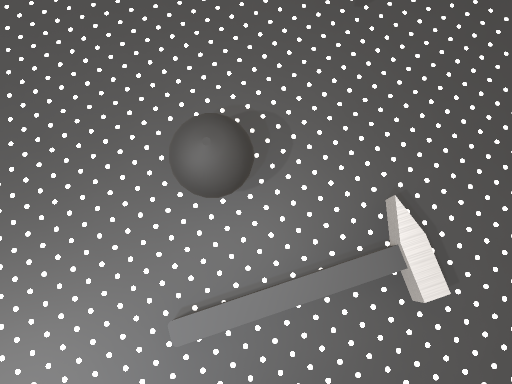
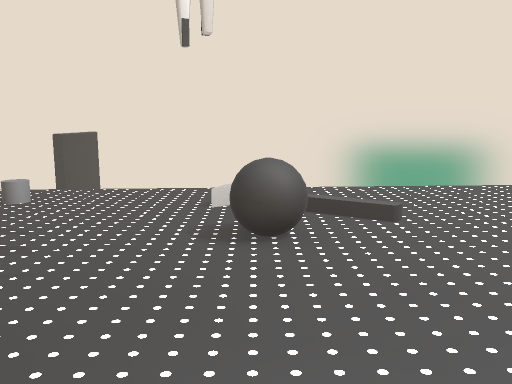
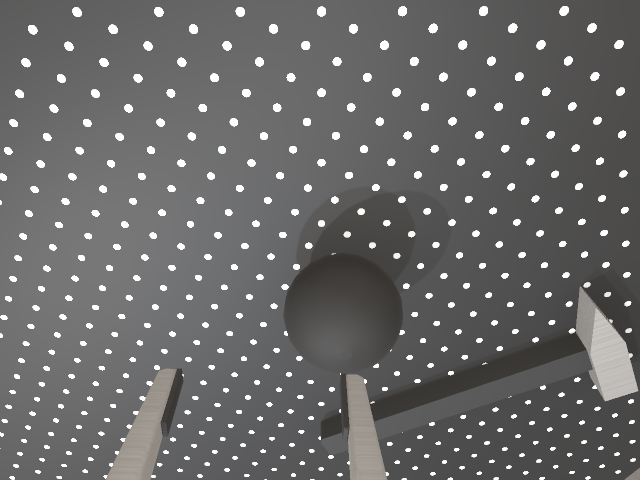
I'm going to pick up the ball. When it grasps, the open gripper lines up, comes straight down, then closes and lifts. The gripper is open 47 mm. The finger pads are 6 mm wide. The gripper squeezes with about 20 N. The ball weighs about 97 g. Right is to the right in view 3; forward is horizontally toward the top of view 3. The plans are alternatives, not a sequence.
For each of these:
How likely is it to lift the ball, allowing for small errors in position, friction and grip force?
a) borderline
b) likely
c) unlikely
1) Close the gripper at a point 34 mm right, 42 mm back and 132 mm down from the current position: c
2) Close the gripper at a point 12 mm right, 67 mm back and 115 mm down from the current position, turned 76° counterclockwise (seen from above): c
